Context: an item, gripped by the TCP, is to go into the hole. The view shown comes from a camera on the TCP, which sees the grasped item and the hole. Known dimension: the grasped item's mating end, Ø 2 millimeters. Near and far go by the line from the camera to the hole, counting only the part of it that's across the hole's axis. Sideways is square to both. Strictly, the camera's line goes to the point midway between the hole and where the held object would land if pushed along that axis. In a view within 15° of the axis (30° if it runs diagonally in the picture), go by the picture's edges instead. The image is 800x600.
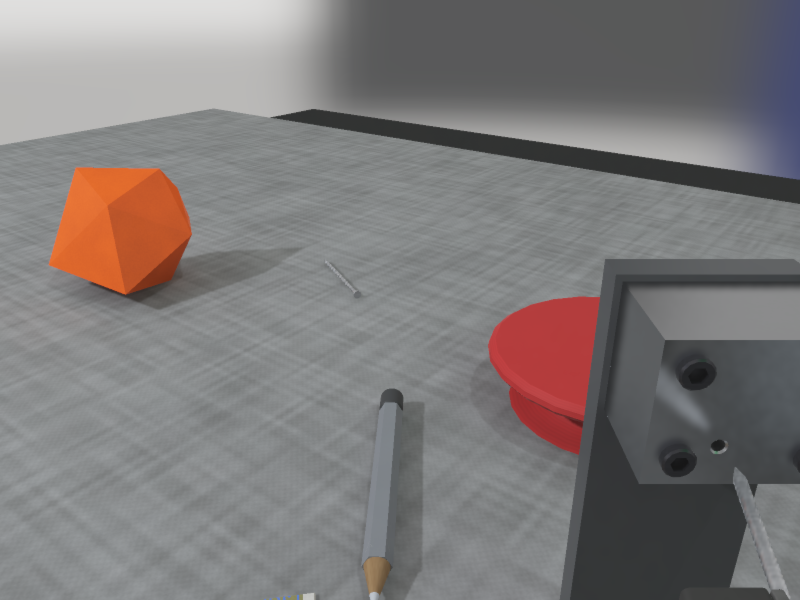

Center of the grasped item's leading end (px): (735, 467)
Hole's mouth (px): (719, 446)
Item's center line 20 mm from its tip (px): (768, 559)
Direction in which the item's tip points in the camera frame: [0.21, -0.41, 0.89]
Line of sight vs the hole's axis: 43°
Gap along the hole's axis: 5.2 mm
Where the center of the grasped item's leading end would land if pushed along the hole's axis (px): (721, 447)

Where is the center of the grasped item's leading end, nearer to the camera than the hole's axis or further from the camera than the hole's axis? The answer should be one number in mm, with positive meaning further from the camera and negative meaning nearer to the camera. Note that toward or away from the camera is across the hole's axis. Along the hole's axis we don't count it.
0.5

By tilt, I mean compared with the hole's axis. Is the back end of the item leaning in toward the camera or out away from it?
toward

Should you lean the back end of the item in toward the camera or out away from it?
away

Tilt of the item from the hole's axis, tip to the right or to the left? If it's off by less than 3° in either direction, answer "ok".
Right
